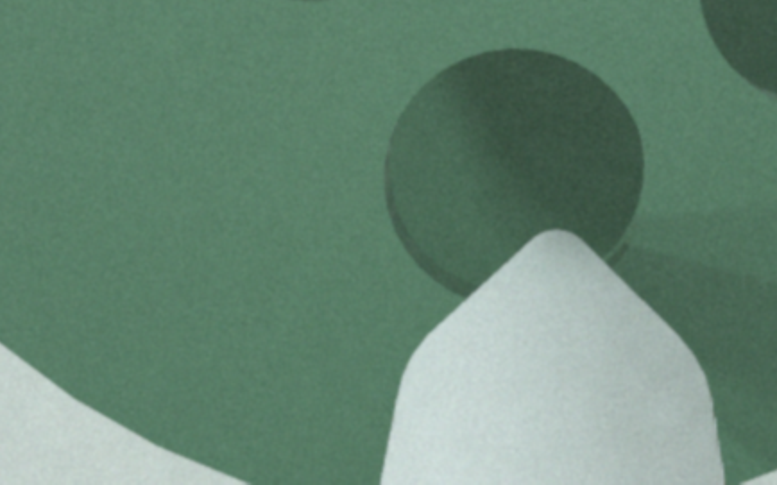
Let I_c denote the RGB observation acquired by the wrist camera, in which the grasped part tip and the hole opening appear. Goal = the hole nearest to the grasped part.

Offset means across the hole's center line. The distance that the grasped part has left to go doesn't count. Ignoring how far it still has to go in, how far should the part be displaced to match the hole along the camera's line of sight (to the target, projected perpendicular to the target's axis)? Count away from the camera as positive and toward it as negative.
-8 mm

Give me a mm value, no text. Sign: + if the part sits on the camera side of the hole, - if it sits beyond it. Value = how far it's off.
-8

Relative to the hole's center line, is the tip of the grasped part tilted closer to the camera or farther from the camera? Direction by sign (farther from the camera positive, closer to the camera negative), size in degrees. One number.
-15

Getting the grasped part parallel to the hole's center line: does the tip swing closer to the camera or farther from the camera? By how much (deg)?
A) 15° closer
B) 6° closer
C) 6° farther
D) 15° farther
D

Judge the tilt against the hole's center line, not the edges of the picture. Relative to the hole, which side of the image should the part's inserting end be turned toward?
Left

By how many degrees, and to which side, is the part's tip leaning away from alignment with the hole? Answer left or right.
2 degrees, right
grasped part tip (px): (556, 258)
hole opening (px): (516, 179)
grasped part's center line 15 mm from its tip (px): (555, 355)
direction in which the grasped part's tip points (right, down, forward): [0.03, -0.33, 0.94]
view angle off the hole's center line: 15°

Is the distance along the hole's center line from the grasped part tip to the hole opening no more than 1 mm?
yes
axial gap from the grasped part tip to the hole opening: 1 mm
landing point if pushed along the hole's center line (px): (556, 255)
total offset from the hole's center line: 9 mm
